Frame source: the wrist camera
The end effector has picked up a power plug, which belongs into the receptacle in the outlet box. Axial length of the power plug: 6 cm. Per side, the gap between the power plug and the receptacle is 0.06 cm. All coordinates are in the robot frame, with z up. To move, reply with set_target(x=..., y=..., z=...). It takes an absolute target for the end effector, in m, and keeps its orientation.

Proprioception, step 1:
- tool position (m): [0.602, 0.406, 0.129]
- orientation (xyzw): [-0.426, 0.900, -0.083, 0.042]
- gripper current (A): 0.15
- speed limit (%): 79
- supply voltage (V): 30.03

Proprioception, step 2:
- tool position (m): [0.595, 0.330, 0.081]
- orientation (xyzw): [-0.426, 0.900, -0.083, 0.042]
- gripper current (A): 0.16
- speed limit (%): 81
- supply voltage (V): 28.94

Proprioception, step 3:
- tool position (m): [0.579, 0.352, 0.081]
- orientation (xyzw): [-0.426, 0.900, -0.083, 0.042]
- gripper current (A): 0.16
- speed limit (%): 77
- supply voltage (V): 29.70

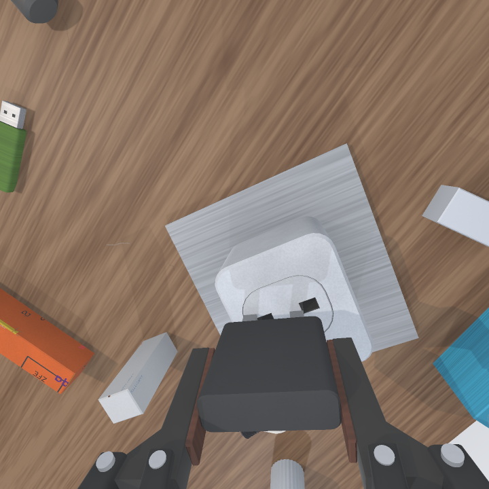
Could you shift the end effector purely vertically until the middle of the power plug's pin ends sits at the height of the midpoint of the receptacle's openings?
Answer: set_target(x=0.579, y=0.352, z=0.081)

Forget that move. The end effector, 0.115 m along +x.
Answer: set_target(x=0.694, y=0.352, z=0.081)

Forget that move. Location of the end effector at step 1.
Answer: [0.602, 0.406, 0.129]
